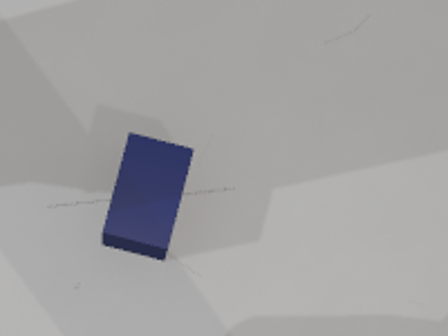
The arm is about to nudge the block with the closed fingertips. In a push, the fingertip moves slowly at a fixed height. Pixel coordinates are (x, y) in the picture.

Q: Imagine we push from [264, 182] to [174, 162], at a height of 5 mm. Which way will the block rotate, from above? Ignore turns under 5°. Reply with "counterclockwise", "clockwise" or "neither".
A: counterclockwise

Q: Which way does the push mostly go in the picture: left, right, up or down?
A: left
